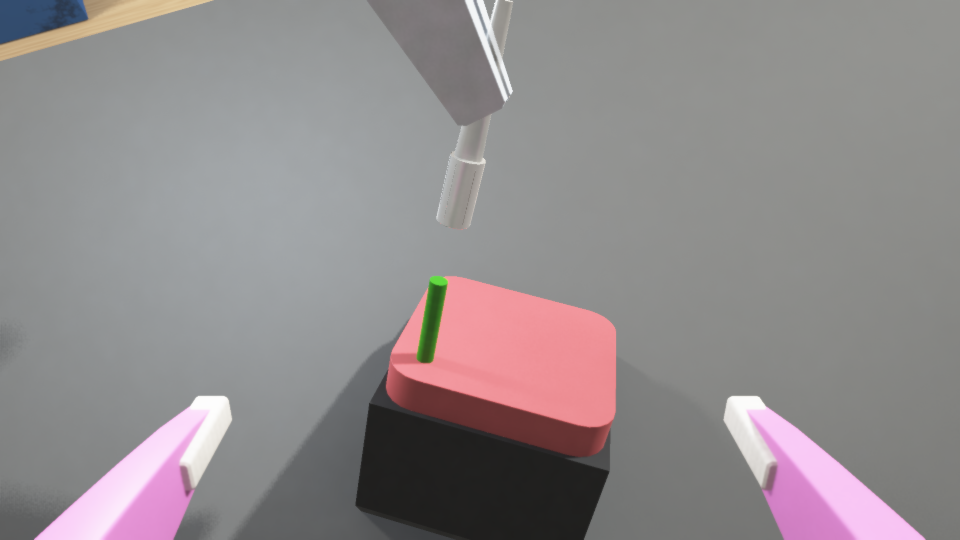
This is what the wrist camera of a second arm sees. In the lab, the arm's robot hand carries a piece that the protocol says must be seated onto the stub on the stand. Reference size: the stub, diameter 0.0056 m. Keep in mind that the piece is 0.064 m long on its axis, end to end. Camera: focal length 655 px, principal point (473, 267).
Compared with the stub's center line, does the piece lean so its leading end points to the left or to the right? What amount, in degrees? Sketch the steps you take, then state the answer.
Leading end at (453, 222)
50 mm back along its center line: (492, 54)
If it were straight, that would be at (484, 52)
The difference has a component of 8.2 px to the right
At about 3.74 px/mm, that's 8.2 / 3.74 = 2.2 mm
Its back end leans asin(2.2 / 50) = 3° that way, so its leading end points to the left
Final answer: Left, 3°

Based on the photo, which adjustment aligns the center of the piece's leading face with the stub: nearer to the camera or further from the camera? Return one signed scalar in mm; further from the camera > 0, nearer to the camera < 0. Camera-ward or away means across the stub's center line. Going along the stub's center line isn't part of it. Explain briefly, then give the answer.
Leading end at (453, 222), stub at (439, 280)
Gap along the axis ≈ 15.7 mm
Pushed straight on, it lands at (444, 267)
Its miss has a component of 14.0 px further from the camera
Scale that way ≈ 1.55 px/mm
Offset = 14.0 / 1.55 = 9.0 mm
Final answer: -9.0

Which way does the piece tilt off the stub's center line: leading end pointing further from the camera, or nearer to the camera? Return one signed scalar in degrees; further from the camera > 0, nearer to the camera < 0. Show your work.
If it were straight, the piece would be seen about 66° from end-on
It's seen about 67° from end-on
Its back end leans 67 - 66 = 1° further from the camera, so its leading end points nearer to the camera
Final answer: -1
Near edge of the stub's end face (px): (438, 285)
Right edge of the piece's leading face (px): (469, 225)
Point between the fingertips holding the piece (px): (487, 112)
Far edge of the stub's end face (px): (439, 276)
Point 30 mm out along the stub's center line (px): (455, 188)
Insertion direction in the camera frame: [-0.18, 0.87, 0.46]
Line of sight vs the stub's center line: 61°
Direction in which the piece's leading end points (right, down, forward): [-0.22, 0.87, 0.44]
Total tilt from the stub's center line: 3°
